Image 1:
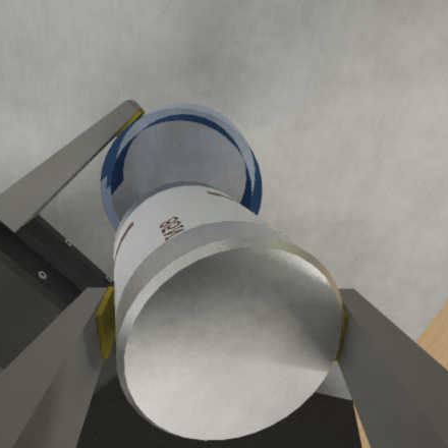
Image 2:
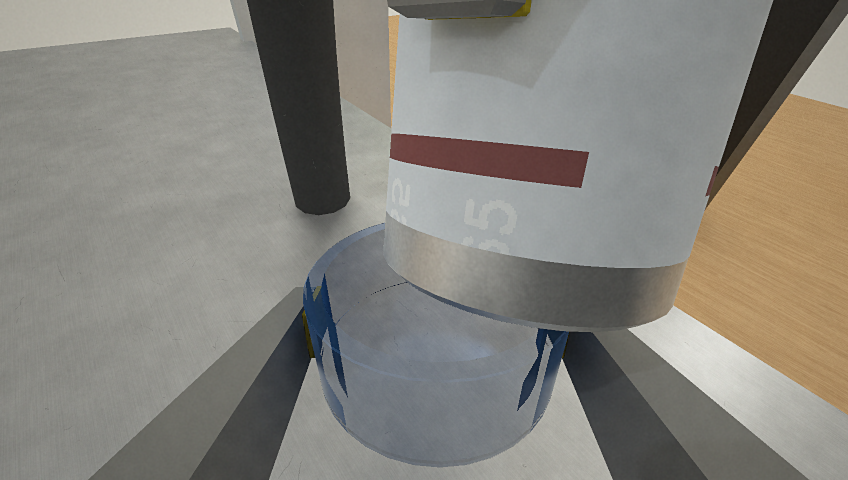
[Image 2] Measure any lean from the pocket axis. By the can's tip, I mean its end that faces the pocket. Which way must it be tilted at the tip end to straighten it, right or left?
right

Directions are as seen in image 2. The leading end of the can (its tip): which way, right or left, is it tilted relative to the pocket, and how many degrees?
Left, 3°

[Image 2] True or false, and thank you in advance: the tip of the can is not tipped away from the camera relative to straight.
True

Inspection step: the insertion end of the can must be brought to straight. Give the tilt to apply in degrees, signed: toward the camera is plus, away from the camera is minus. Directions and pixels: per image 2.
-15°

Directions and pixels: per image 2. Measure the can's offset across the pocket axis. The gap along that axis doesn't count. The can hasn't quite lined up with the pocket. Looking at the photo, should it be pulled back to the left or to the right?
It should be pulled back to the left.

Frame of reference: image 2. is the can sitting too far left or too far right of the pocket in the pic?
too far right

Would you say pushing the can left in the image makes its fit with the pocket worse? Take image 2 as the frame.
No

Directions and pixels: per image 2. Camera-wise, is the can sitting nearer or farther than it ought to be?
nearer

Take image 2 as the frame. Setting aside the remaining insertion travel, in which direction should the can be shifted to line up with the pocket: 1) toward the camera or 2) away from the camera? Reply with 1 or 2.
2

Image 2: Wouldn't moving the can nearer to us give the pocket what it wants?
No
